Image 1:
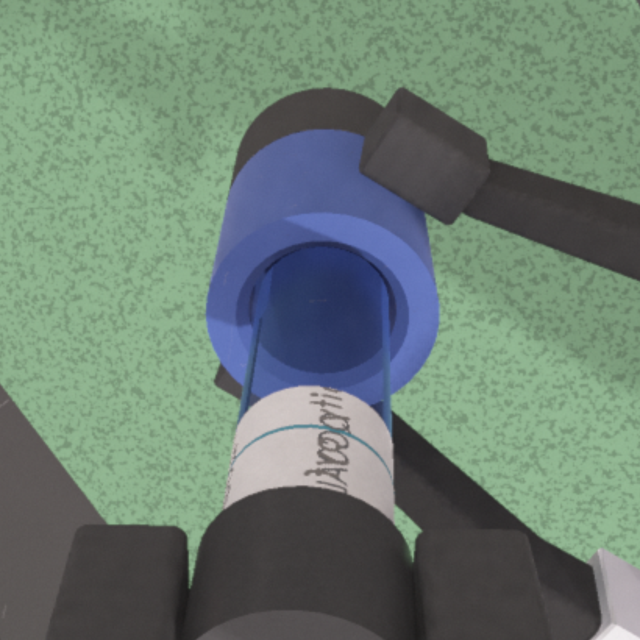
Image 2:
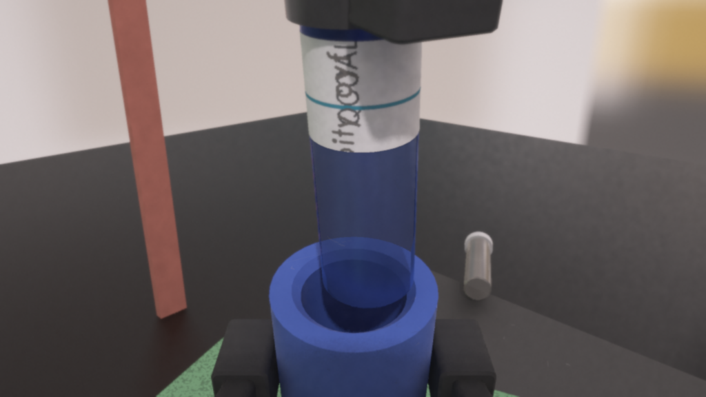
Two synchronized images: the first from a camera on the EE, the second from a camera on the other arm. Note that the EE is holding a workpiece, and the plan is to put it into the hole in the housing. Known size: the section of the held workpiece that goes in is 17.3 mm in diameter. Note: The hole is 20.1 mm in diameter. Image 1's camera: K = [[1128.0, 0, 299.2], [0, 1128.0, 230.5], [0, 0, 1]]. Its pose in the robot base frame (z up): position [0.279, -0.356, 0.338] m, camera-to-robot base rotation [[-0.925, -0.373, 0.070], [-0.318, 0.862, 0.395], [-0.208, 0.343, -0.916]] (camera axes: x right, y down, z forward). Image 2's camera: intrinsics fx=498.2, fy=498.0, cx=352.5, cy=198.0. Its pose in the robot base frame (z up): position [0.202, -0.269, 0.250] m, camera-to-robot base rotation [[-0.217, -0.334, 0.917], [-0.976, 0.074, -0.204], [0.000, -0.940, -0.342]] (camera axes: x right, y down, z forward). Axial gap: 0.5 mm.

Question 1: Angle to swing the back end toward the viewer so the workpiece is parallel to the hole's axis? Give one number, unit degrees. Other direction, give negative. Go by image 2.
0
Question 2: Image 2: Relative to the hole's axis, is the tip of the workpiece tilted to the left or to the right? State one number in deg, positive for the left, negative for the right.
-2
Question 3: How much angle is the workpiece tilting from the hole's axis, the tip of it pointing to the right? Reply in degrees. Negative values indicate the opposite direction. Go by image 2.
+2
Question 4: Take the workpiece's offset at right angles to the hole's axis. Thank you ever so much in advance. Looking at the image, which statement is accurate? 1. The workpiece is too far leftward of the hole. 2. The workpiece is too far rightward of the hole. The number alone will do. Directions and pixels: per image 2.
2
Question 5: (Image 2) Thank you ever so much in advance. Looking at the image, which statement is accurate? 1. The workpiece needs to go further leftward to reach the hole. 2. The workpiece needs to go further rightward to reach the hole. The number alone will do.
1
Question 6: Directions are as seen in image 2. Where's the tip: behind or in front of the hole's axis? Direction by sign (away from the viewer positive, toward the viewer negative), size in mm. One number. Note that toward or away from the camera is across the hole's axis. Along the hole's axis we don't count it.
+1.5
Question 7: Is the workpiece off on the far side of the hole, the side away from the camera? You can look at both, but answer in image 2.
Yes
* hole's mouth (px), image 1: (322, 317)
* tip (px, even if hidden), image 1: (323, 299)
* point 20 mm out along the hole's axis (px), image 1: (320, 405)
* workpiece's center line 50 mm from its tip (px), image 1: (303, 579)
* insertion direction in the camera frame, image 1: [0.03, -0.45, 0.89]
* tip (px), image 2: (368, 279)
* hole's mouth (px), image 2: (353, 286)
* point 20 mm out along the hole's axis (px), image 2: (353, 196)
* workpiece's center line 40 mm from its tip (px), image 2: (362, 73)
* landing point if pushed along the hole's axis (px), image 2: (368, 281)
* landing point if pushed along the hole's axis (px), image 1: (323, 297)
